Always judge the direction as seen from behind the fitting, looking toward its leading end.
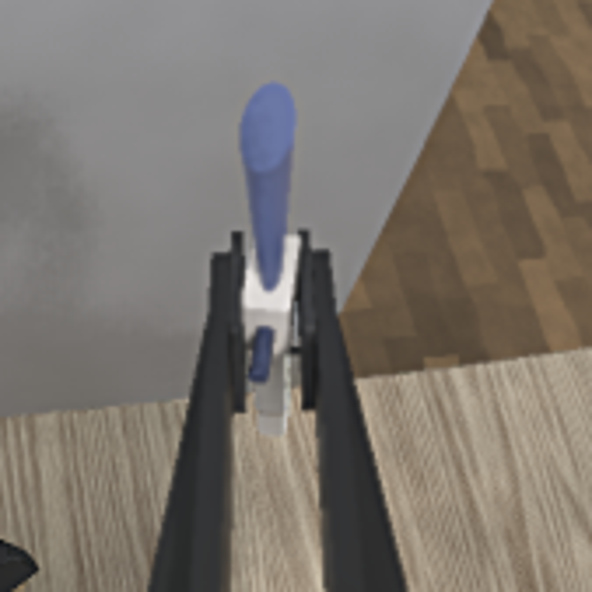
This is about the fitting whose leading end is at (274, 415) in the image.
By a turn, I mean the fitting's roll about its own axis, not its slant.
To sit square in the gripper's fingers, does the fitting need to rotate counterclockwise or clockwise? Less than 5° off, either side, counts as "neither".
counterclockwise
